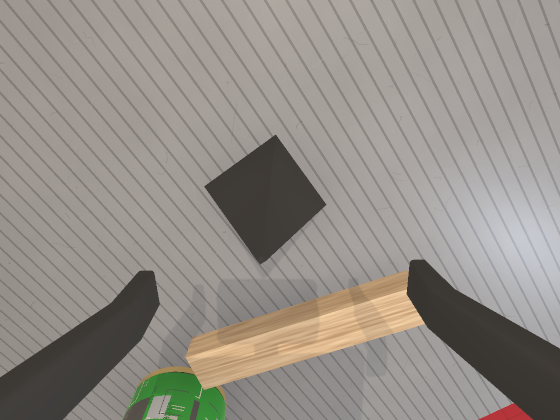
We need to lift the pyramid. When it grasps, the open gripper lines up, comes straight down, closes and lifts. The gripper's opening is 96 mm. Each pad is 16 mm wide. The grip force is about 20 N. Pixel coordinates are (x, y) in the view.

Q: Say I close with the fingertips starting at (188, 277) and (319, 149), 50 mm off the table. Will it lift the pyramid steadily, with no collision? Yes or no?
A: Yes
